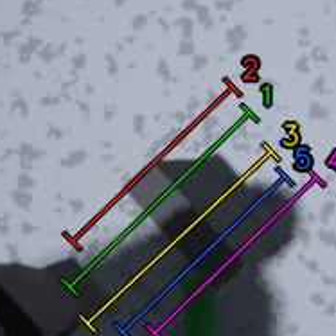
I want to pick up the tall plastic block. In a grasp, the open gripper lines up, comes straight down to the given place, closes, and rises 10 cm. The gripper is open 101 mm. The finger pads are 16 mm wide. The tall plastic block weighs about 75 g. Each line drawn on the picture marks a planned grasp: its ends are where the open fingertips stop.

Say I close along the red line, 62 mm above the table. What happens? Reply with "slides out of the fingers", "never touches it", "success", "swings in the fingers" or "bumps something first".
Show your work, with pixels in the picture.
Open fingertips: (72, 241) and (232, 87)
Way in: clear.
The fingers overlap it by 24 mm from their tips.
Width at the pads: 15 mm
Once gripped, the pads press on it head-on.
Weight: about 75 g
Center of mass: (210, 215), 29 mm horizontally from the middle of where it's gripped
The pads can hold that.
Answer: success
